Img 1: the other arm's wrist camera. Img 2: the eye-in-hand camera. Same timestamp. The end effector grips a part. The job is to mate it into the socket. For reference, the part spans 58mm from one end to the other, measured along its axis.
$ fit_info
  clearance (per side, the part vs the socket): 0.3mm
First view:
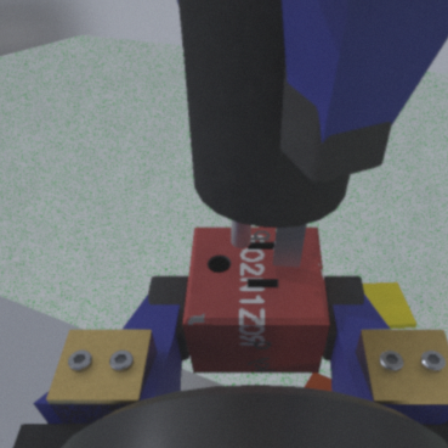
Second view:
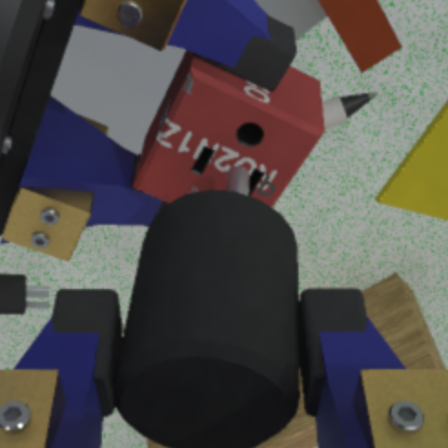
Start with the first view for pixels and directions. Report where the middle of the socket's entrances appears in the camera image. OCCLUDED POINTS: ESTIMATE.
(242, 263)
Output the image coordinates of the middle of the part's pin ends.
(265, 244)
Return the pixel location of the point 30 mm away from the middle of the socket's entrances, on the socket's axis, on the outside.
(239, 164)
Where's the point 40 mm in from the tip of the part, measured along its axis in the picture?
(277, 82)
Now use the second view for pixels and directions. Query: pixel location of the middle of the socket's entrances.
(237, 155)
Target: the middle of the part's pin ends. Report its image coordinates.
(225, 192)
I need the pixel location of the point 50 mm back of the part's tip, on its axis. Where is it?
(207, 370)
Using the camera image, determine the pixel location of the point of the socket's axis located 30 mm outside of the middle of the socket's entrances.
(231, 240)
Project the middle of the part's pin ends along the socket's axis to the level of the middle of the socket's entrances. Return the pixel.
(226, 174)
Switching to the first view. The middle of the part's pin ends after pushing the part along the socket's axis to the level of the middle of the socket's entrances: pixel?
(264, 263)
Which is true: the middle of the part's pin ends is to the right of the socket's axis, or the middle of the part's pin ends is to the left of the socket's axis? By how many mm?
right, 6 mm
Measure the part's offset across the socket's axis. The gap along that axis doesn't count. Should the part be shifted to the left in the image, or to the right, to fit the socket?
It should be shifted to the left.
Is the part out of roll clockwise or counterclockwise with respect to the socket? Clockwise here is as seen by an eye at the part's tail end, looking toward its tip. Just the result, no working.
clockwise
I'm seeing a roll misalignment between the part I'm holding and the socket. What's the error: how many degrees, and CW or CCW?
3° CW
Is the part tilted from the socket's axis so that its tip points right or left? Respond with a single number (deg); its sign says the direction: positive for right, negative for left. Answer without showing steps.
-2
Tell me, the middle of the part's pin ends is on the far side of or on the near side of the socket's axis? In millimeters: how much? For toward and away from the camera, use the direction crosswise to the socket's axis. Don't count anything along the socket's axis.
0 mm
